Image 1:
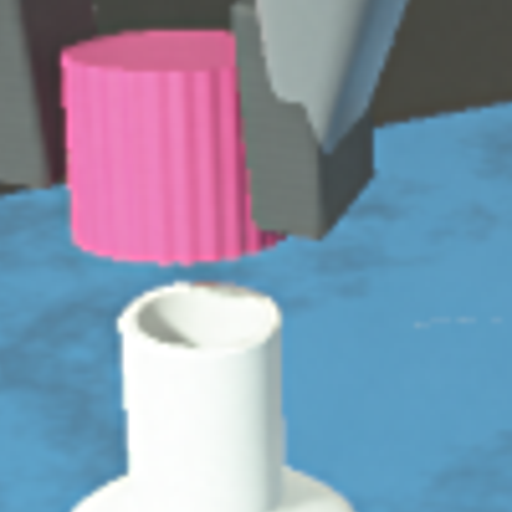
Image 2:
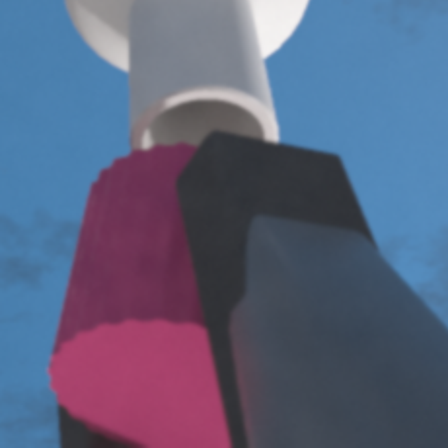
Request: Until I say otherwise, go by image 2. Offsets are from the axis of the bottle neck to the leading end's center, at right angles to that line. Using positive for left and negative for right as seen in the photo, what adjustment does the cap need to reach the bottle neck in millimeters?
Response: -2 mm
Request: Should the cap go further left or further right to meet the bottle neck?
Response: right
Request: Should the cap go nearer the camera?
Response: Yes
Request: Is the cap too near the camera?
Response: No
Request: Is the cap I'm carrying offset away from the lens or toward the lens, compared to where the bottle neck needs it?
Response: It's offset away from the lens.
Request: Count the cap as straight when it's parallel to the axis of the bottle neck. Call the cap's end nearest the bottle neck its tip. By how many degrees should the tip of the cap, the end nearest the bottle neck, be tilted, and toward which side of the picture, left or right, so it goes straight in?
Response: 9° to the left
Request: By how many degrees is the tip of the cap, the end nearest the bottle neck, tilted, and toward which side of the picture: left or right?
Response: 9° to the right
